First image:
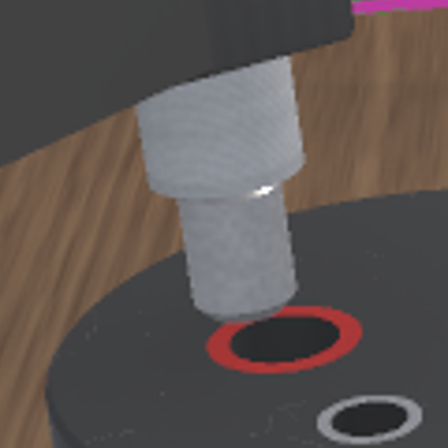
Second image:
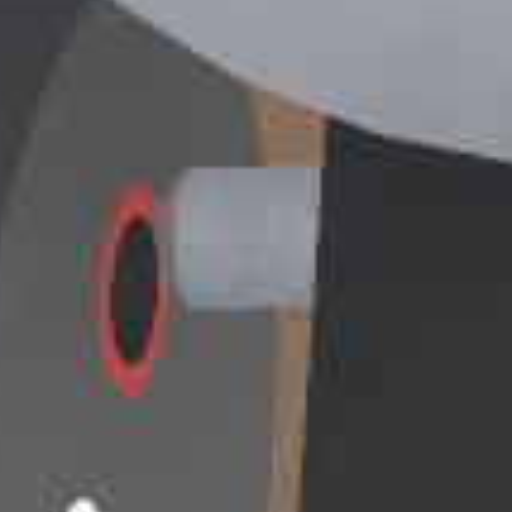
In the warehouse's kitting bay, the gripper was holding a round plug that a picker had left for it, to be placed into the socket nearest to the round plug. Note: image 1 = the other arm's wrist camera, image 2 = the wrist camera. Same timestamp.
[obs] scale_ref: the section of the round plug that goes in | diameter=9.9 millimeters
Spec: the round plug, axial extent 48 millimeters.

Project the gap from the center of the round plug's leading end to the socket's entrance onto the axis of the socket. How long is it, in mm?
2.6 mm
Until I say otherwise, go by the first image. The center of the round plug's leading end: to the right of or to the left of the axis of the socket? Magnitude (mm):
left, 3.1 mm
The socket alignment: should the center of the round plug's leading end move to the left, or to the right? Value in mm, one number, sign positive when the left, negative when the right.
-3.1
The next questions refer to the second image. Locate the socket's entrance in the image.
[134, 290]
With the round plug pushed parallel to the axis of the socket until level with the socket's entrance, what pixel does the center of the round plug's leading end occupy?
[134, 238]
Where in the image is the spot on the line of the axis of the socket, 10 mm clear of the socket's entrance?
[277, 294]
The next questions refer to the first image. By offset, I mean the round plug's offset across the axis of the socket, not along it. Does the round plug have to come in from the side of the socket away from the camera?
Yes
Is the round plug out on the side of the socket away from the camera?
Yes
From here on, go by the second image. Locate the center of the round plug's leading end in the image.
[171, 239]
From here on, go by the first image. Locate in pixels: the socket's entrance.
[284, 339]
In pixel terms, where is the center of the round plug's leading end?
[247, 309]
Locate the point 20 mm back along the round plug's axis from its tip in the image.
[216, 110]
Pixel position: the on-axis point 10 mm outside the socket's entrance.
[272, 242]
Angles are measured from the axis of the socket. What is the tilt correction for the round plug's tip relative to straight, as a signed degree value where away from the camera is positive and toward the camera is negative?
+3°
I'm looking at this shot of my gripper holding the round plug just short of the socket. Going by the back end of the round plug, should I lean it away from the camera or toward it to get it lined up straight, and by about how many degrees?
Toward the camera, 3°
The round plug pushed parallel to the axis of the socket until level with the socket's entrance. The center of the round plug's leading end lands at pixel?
[250, 334]
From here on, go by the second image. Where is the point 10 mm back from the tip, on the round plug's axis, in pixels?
[315, 235]
